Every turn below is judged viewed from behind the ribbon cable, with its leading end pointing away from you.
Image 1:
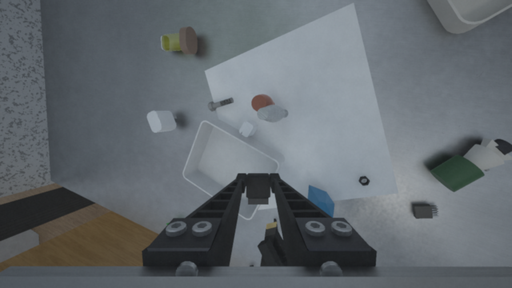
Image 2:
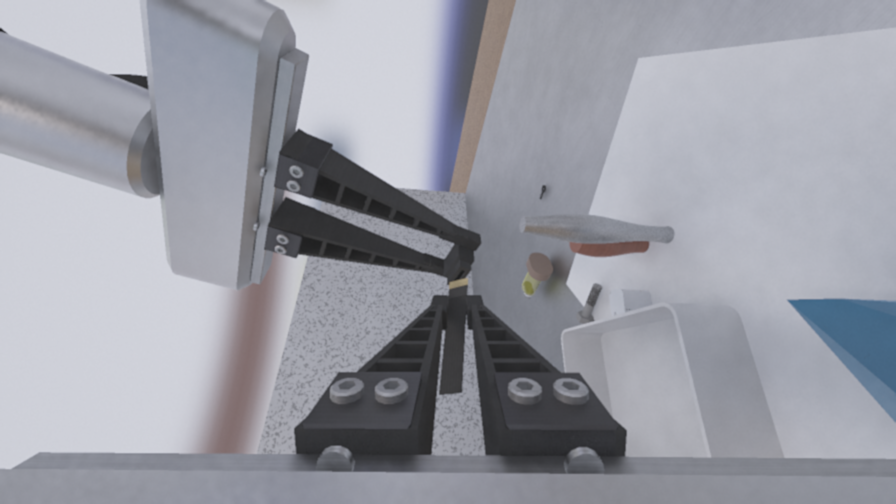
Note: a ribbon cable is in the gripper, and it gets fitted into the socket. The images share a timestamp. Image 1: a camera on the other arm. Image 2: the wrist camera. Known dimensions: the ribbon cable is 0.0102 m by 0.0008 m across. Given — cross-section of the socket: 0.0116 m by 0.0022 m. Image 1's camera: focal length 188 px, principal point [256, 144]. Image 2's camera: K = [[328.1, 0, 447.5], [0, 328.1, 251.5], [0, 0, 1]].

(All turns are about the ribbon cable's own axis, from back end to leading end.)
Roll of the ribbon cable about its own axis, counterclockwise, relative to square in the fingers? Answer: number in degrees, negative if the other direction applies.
27
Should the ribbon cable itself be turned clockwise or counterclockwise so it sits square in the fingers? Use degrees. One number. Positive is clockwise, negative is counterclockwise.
27
